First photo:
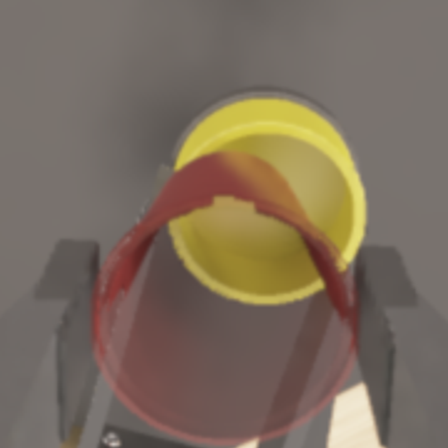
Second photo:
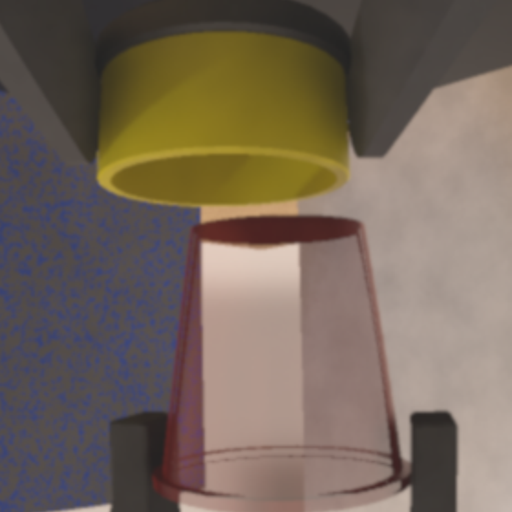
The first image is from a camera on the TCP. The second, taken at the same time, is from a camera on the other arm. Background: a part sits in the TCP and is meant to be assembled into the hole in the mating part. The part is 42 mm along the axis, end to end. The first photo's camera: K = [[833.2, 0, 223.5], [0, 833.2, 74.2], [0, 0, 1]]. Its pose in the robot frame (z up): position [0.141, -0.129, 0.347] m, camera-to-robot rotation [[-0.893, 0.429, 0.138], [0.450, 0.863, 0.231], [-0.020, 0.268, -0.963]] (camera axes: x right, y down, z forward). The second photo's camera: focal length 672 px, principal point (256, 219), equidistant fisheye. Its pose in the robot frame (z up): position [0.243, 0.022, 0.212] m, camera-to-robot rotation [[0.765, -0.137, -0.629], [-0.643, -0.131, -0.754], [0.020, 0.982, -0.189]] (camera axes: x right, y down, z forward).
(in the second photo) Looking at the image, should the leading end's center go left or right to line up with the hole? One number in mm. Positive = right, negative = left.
-9
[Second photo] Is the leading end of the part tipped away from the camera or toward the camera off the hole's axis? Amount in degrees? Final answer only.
Toward, 1°
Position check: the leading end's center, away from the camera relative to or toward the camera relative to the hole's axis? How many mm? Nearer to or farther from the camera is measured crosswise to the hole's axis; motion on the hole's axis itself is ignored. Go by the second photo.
Away, 1 mm
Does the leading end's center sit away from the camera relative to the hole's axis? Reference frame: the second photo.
Yes
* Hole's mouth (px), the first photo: (266, 216)
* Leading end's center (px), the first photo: (227, 217)
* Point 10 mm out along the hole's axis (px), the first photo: (268, 237)
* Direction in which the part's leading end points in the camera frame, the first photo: [0.01, -0.24, 0.97]
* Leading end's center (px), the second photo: (277, 228)
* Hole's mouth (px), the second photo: (223, 183)
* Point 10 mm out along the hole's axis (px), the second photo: (224, 243)
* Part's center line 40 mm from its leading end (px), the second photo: (282, 470)
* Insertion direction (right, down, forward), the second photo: [-0.02, -0.99, 0.17]
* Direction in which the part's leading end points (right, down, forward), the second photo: [-0.02, -0.99, 0.16]
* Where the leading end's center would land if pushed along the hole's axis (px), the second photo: (276, 184)
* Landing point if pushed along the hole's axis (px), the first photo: (227, 202)
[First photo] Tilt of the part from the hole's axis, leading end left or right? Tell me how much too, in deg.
0°
